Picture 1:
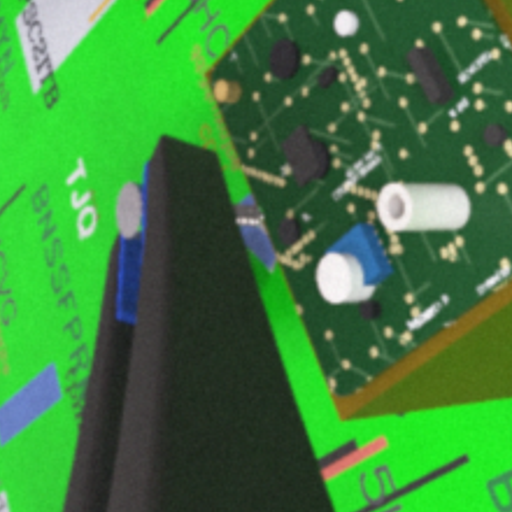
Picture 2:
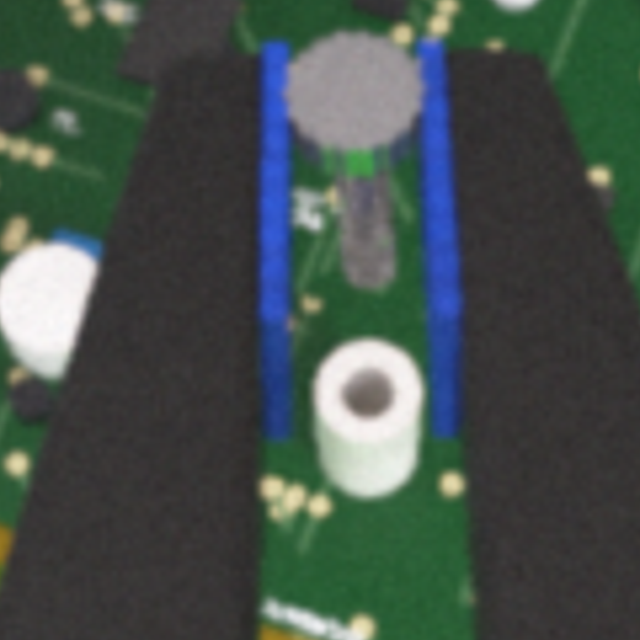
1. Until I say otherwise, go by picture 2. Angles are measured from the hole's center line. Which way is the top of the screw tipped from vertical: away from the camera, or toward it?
away

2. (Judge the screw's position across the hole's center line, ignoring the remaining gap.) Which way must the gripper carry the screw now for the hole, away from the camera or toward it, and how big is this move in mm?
Away from the camera, 2 mm.

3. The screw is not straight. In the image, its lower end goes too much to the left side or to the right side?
right

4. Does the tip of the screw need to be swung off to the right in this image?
No.

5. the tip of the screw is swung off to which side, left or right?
right
